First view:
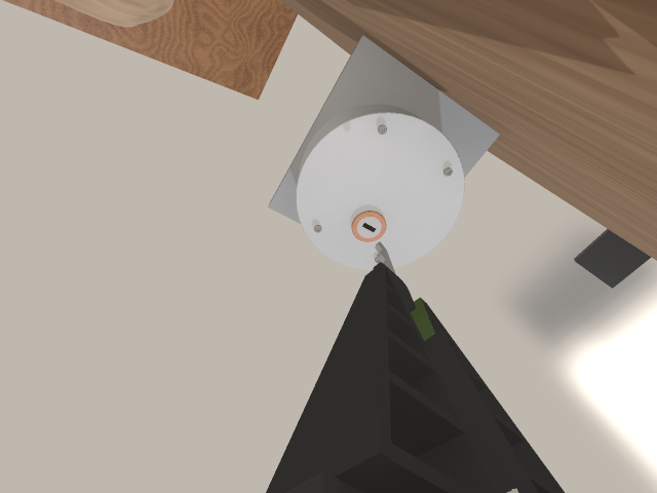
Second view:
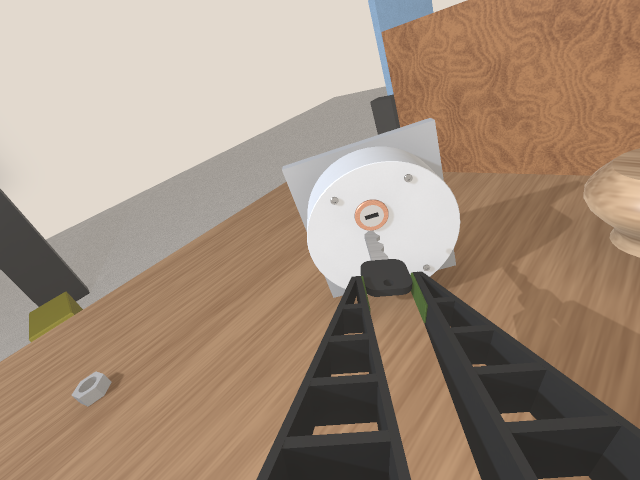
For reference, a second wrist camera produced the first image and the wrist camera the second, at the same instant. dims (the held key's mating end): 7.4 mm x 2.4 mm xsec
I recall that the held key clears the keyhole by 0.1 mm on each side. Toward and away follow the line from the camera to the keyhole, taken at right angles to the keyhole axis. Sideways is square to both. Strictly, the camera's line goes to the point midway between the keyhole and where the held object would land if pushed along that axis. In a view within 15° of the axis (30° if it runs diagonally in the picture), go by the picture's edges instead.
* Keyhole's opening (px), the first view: [369, 227]
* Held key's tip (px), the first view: [379, 244]
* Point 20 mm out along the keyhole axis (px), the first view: [374, 246]
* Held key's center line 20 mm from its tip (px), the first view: [386, 266]
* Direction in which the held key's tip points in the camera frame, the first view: [-0.04, -0.45, 0.89]
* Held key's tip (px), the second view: [370, 232]
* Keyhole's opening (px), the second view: [371, 216]
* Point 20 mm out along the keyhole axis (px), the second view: [378, 234]
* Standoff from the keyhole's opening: 15.9 mm
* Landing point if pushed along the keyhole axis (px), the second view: [366, 218]
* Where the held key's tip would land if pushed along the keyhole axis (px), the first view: [374, 229]

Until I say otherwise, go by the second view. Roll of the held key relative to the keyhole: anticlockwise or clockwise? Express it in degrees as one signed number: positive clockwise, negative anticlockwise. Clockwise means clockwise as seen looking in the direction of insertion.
+14

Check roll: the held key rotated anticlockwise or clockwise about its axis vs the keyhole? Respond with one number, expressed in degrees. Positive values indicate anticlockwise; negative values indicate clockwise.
-14

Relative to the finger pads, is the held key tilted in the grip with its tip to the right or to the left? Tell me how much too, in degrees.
0°

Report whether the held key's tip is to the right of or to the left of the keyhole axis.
Left

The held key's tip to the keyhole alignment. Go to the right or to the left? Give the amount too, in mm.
Right, 3.3 mm

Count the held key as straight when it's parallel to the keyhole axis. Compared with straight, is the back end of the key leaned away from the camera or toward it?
Away from the camera

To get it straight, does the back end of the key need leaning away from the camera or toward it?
Toward the camera
